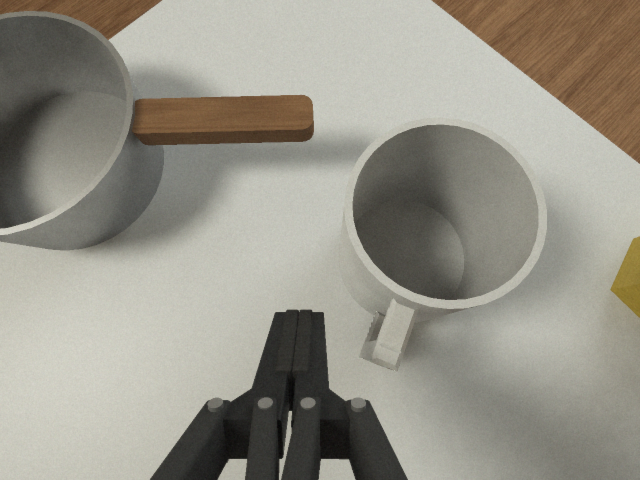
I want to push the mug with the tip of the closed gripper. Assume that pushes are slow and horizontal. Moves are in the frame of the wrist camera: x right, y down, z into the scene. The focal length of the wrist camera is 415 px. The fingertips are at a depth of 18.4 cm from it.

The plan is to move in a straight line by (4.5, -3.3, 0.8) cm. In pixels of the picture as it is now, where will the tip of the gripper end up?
(398, 252)

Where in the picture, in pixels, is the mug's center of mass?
(412, 251)

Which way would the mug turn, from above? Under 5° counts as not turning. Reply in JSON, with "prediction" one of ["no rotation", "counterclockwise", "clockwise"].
{"prediction": "no rotation"}

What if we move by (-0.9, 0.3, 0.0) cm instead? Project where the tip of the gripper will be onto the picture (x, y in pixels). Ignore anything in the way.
(280, 334)

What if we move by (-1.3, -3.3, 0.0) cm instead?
(269, 252)

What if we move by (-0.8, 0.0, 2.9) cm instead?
(286, 315)

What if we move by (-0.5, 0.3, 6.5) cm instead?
(297, 309)
